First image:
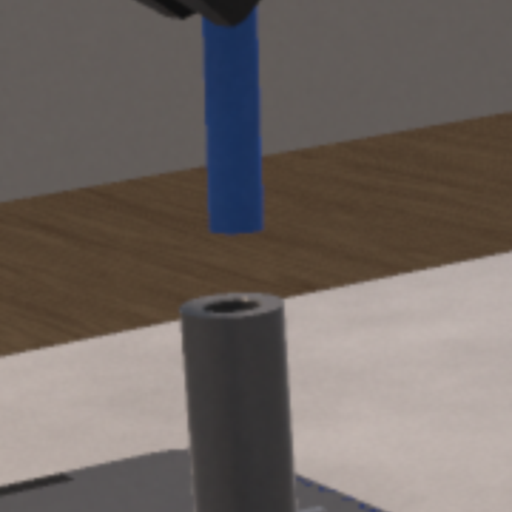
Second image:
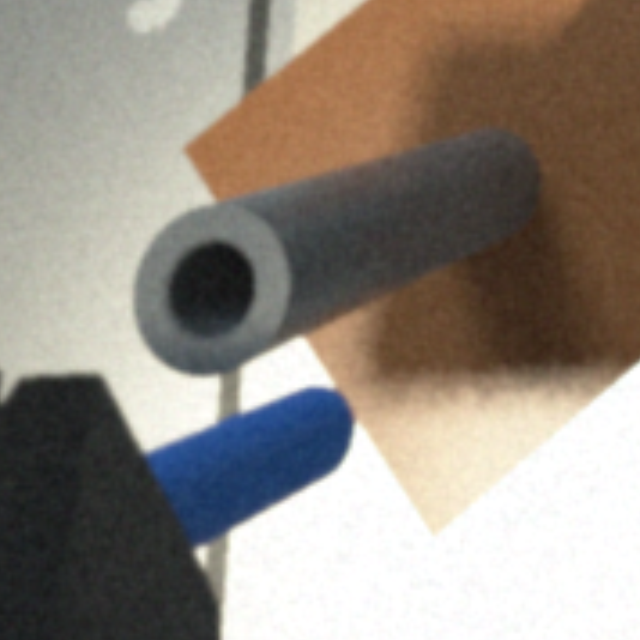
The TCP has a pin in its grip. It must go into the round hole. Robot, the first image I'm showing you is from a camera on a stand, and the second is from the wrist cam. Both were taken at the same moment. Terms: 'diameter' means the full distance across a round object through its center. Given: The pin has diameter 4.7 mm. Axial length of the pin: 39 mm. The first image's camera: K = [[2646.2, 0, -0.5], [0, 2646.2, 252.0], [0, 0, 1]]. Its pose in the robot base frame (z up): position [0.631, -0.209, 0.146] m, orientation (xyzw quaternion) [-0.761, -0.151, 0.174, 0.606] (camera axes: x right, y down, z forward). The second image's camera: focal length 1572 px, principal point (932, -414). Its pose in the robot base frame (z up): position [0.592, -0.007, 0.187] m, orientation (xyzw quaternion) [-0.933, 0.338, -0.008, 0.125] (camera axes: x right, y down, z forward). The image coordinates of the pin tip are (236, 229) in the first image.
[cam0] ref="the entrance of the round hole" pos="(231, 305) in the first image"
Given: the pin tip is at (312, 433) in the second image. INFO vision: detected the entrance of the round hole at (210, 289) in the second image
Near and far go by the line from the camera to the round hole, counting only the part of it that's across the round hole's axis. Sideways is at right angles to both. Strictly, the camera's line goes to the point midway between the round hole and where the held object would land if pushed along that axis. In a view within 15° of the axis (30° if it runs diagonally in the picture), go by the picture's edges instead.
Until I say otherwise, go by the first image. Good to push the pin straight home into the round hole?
No. Tilt the pin's rear end 3° toward the viewer, pivoting on its leading end. Move the pin 0.8 mm to the left and 12.2 mm away from the viewer. Then push it straight in.
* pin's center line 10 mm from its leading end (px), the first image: (232, 114)
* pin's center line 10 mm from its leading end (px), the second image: (210, 482)
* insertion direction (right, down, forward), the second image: [0.07, 0.24, 0.97]
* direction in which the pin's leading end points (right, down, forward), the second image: [0.09, 0.29, 0.95]
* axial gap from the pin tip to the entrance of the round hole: 9.5 mm
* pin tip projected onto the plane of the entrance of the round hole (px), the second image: (386, 387)
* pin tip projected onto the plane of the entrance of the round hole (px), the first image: (243, 336)
